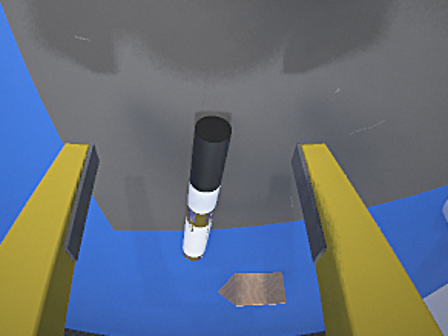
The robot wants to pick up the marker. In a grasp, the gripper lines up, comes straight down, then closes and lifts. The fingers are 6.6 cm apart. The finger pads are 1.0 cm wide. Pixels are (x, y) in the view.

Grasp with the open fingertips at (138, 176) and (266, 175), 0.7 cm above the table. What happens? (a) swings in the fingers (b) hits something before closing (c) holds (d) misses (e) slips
c
